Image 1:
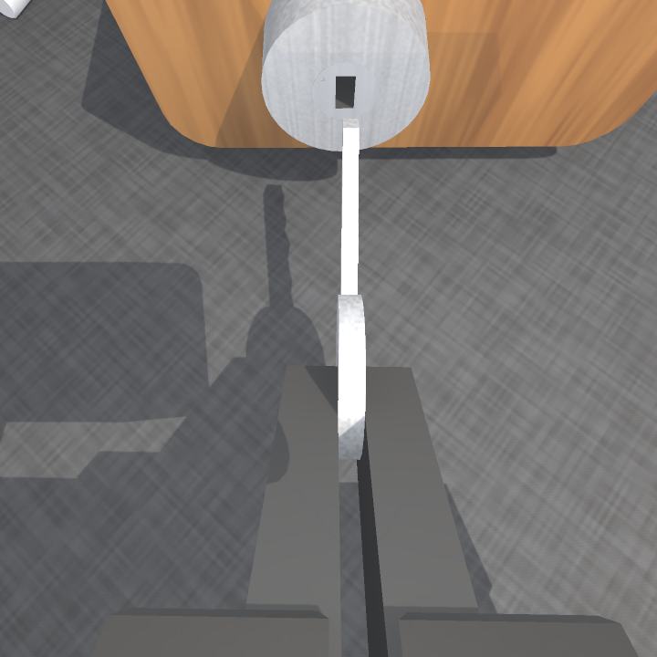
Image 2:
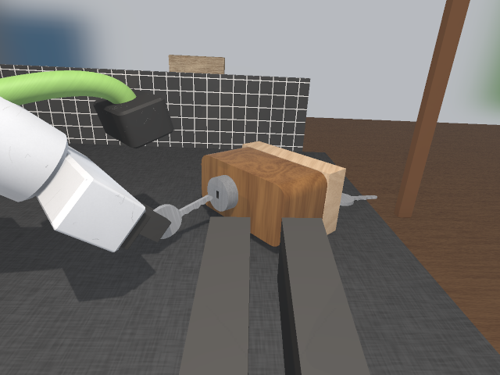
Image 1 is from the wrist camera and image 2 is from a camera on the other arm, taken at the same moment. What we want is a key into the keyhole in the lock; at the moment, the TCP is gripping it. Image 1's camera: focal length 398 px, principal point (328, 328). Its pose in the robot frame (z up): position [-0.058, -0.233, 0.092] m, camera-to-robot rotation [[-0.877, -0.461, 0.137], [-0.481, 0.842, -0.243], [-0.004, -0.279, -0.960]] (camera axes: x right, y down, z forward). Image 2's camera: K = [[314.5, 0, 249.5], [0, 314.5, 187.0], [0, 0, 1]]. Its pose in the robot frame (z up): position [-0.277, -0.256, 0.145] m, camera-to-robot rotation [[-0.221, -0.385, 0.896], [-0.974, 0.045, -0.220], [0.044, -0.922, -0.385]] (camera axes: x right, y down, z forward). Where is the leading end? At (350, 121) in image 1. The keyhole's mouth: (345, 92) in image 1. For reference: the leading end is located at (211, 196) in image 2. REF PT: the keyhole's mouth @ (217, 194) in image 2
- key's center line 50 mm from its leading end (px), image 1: (347, 405)
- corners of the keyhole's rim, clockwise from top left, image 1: (335, 76), (355, 76), (353, 108), (335, 108)
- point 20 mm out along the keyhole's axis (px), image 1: (346, 187)
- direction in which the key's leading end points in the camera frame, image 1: [0.01, -1.00, 0.07]
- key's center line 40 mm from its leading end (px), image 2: (170, 218)
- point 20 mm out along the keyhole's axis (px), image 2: (197, 200)
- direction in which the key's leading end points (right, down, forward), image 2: [0.75, -0.41, 0.52]
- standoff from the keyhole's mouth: 6.4 mm
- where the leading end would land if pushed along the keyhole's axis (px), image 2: (218, 195)
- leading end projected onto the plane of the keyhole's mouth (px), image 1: (349, 93)
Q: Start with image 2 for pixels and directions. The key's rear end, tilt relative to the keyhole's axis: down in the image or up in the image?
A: down
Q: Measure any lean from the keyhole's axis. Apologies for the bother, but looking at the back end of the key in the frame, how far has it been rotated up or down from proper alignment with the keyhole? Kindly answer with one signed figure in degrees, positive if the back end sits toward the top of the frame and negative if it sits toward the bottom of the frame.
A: -10°
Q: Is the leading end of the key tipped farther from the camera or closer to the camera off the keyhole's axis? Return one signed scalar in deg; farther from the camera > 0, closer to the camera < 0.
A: -7
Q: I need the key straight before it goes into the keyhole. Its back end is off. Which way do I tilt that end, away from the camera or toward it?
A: Toward the camera.
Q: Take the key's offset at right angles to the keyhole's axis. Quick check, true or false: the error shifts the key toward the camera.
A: True
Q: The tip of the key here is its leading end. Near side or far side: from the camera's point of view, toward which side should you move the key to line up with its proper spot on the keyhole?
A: Far side
